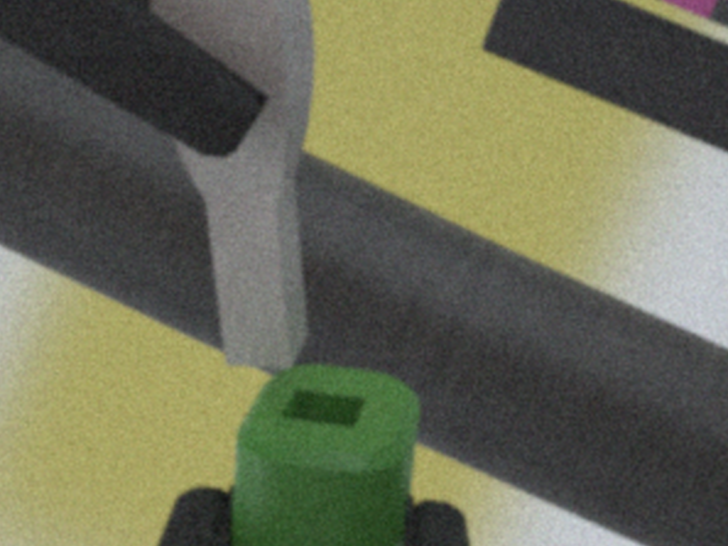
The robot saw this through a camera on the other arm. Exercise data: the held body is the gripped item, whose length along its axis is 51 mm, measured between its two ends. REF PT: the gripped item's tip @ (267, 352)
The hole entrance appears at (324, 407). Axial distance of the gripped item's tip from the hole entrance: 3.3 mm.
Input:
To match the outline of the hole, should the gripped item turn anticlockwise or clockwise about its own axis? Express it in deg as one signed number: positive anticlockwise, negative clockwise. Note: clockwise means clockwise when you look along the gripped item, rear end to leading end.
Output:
+3
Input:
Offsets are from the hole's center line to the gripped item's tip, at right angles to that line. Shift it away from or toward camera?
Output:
Toward
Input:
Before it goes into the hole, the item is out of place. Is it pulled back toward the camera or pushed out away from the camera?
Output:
Pushed out
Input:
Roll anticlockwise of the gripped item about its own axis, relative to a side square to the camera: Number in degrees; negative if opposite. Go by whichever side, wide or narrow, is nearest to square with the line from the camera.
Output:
-18
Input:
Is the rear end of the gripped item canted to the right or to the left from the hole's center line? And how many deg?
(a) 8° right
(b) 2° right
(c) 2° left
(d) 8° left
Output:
d
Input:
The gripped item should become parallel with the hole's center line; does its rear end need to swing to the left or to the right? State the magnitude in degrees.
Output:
8° right
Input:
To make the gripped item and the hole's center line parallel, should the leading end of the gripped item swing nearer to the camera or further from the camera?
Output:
nearer
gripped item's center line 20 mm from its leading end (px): (249, 181)
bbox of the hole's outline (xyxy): [280, 388, 366, 427]
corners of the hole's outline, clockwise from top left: (295, 388), (366, 398), (354, 427), (280, 417)
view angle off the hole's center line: 66°
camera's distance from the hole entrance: 16.1 cm
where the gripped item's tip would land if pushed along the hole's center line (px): (266, 379)
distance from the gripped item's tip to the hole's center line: 0.91 cm
